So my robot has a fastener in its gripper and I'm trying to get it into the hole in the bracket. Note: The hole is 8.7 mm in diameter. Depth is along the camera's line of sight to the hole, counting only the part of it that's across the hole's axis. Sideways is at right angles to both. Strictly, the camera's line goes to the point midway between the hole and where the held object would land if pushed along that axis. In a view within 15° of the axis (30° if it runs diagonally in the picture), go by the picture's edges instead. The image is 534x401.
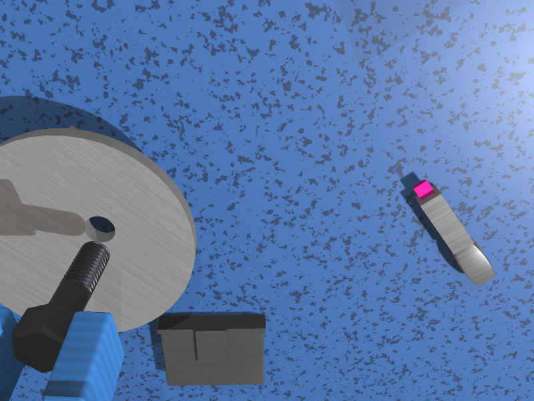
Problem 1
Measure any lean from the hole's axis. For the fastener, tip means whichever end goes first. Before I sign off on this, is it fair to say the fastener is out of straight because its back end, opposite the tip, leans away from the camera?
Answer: Yes
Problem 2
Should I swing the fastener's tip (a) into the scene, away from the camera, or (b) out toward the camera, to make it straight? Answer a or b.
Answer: a
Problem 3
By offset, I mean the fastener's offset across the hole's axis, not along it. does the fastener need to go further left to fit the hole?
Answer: yes
